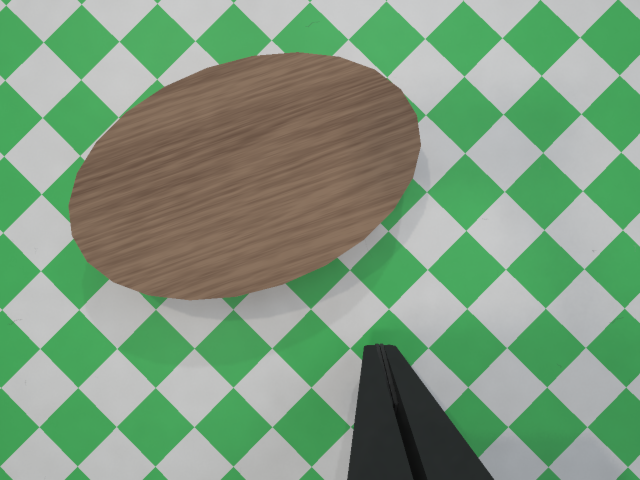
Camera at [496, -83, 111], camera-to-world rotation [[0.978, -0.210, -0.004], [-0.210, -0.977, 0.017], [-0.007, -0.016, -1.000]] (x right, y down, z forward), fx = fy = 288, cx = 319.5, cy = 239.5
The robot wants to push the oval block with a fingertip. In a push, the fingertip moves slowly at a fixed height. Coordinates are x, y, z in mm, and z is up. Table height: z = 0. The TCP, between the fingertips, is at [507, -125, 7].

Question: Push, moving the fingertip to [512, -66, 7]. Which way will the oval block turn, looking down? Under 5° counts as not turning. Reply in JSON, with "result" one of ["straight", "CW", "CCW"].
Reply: {"result": "CCW"}

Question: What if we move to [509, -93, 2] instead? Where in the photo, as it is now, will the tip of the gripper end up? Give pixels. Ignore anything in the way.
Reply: [361, 261]
